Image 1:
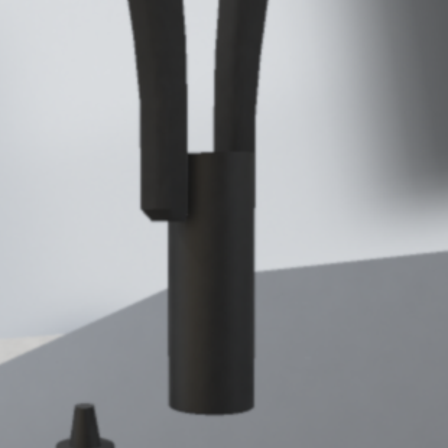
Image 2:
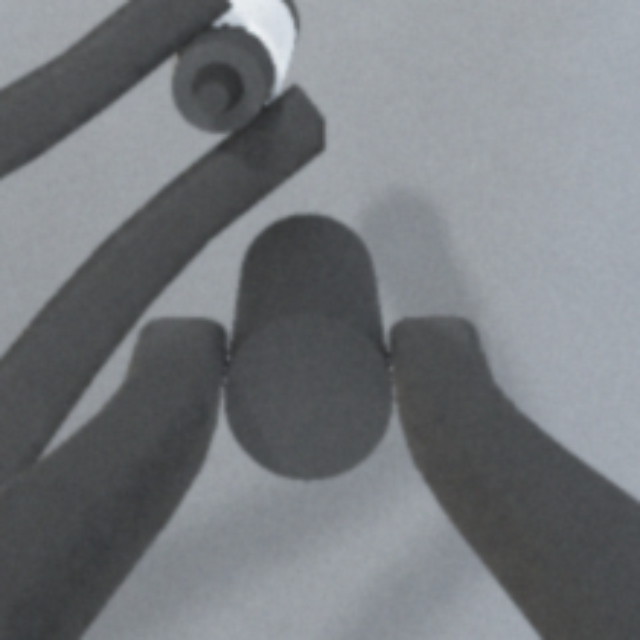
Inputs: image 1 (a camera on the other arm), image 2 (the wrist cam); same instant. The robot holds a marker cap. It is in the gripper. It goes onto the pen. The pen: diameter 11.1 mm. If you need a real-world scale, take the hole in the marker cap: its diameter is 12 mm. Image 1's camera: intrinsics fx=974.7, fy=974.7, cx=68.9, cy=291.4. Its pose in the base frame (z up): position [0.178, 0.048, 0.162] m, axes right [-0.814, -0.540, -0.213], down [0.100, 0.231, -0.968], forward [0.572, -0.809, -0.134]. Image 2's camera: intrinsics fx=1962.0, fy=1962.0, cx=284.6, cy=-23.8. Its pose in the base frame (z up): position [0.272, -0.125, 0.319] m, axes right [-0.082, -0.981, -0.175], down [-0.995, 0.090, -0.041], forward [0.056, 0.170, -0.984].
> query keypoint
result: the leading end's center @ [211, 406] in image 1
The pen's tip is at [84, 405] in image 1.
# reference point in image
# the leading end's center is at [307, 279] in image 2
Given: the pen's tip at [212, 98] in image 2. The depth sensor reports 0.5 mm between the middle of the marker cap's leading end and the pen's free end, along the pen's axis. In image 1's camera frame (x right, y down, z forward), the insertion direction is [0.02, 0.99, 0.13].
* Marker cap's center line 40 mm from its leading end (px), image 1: [210, 161]
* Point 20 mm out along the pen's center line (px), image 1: [82, 288]
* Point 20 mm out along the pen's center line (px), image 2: [193, 134]
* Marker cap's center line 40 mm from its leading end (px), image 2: [308, 393]
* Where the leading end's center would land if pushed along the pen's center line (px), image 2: [307, 278]
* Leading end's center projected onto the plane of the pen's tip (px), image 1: [211, 409]

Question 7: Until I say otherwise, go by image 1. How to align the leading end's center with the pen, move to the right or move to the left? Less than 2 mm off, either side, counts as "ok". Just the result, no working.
Left

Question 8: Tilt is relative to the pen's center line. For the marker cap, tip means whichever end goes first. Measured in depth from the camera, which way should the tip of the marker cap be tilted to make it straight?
Away from the camera

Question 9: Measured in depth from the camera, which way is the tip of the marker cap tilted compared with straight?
Toward the camera

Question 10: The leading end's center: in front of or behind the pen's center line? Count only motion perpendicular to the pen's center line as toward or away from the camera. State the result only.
In front

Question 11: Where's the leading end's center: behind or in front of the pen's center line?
In front

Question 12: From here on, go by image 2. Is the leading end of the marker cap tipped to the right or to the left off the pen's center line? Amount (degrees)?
Left, 2°
